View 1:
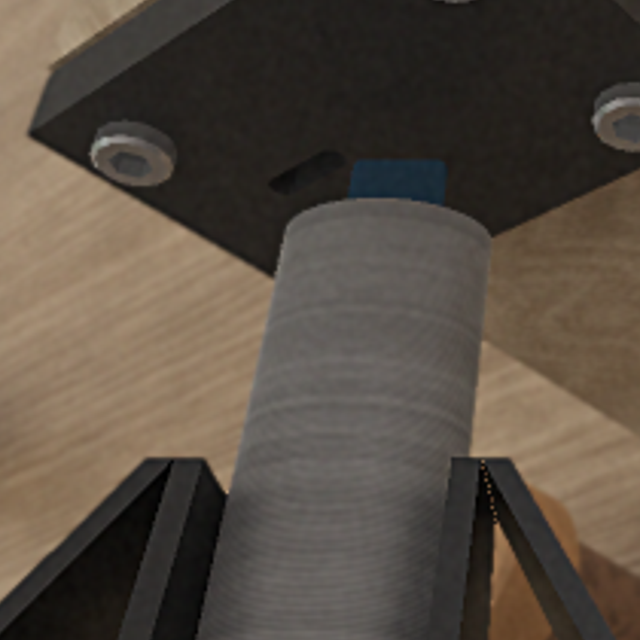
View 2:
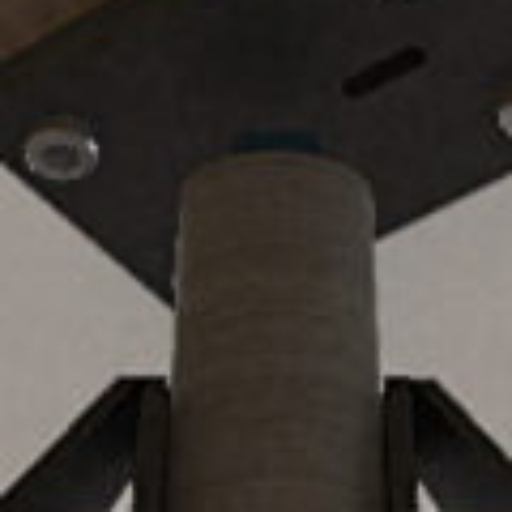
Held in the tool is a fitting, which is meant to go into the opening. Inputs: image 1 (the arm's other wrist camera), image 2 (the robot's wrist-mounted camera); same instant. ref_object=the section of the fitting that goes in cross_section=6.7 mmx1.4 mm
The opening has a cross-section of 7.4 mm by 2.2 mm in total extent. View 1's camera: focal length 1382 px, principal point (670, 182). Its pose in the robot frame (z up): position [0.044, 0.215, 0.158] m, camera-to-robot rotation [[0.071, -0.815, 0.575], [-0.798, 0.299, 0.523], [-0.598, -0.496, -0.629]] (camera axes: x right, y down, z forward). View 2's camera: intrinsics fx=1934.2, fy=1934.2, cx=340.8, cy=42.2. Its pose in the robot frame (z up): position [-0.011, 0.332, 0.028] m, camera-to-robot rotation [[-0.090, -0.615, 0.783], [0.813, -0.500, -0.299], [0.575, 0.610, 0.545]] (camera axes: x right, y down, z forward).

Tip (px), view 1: (401, 165)
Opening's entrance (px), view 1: (307, 172)
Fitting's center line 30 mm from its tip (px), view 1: (335, 575)
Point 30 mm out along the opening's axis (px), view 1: (224, 560)
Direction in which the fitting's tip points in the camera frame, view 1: [0.01, -0.79, 0.62]
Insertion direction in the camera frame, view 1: [0.01, -0.79, 0.62]
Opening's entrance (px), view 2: (382, 73)
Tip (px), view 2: (276, 136)
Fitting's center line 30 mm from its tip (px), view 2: (275, 462)
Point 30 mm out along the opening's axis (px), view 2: (401, 388)
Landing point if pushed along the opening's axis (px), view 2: (276, 113)
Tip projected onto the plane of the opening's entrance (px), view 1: (405, 137)

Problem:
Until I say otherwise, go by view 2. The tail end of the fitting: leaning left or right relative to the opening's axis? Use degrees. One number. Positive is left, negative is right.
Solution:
0

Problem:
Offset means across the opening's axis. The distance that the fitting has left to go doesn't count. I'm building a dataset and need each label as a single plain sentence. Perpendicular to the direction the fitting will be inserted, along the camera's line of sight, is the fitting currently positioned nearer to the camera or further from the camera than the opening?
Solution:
It is positioned further from the camera.

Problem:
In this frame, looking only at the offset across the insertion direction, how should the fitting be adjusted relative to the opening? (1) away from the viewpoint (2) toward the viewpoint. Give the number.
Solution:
2

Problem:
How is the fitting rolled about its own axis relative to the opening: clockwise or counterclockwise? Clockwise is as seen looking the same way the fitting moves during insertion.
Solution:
Clockwise

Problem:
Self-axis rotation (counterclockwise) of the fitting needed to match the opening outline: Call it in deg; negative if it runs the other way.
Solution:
37

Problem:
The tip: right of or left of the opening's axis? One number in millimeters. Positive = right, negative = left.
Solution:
-8

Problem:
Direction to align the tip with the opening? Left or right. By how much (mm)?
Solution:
Right, 8 mm

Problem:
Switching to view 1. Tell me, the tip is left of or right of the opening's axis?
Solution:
Right
